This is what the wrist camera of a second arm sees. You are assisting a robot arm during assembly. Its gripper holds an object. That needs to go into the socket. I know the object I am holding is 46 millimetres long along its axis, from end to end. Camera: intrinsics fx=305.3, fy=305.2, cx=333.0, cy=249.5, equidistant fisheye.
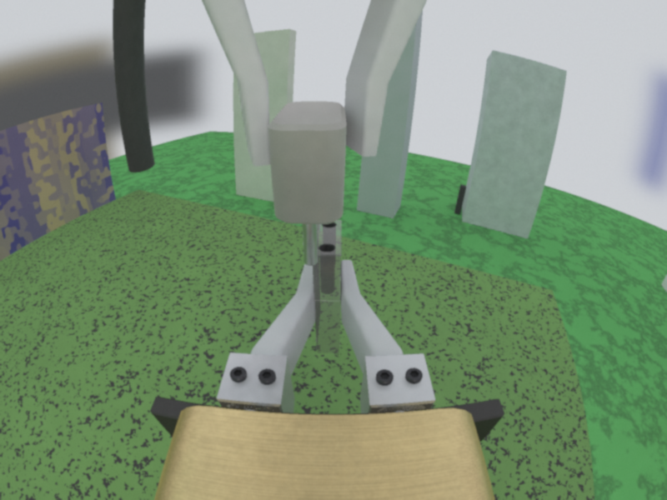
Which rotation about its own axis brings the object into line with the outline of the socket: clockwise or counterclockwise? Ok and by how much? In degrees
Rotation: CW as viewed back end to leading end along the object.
clockwise, 1°
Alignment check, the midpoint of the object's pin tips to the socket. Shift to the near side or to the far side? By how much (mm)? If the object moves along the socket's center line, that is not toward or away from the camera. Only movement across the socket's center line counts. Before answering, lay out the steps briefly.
Leading end at [312, 245], socket at [328, 235]
Gap along the axis ≈ 1.5 mm
Pushed straight in, it lands at [312, 248]
Its miss has a component of 13.1 px to the near side
Scale that way ≈ 1.31 px/mm
Offset = 13.1 / 1.31 = 10.0 mm
Answer: far side, 10.0 mm
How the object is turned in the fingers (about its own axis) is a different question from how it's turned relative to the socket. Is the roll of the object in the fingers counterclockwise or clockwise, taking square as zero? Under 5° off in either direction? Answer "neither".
clockwise
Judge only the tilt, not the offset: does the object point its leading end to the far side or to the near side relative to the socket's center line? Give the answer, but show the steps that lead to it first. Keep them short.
If it were straight, the object would be seen about 61° from end-on
It's seen about 53° from end-on
Its back end leans 61 - 53 = 8° to the near side, so its leading end points to the far side
Answer: far side
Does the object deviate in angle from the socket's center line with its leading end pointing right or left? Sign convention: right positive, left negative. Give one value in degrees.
-1
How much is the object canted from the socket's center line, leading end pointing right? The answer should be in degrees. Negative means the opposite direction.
-1
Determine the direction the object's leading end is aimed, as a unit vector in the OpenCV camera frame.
[-0.02, 0.79, 0.61]
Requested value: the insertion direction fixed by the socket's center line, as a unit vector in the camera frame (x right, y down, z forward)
[0.00, 0.86, 0.50]
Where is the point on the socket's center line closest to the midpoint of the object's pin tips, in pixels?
[328, 231]
